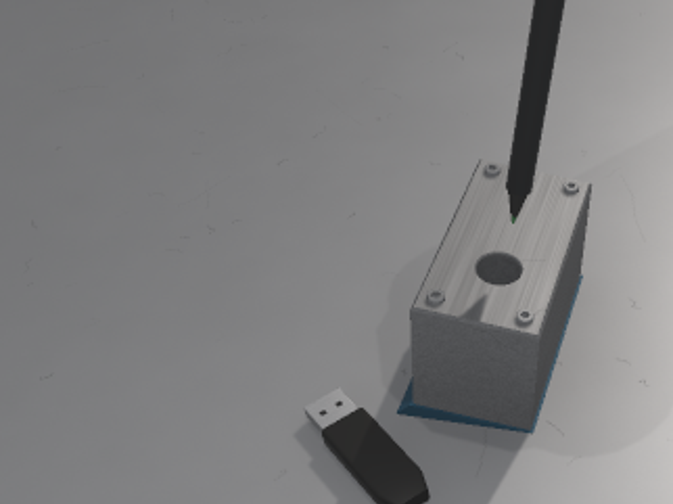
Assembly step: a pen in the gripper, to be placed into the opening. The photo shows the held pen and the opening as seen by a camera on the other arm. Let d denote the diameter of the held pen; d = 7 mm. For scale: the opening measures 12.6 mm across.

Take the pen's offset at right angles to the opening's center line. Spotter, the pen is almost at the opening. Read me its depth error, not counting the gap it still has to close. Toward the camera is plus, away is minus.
-3.0 mm
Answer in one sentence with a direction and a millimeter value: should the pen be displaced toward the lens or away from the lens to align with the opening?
It should be displaced 3.0 mm toward the lens.
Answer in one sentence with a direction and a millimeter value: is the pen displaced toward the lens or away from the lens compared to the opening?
It is displaced 3.0 mm away from the lens.
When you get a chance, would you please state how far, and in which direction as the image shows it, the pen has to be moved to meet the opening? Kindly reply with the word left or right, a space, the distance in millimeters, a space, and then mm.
left 3.2 mm
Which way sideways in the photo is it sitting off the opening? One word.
right
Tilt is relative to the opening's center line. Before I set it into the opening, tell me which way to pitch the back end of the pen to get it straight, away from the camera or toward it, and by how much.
Toward the camera by 3°
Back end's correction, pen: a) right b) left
b
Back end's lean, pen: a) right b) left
a
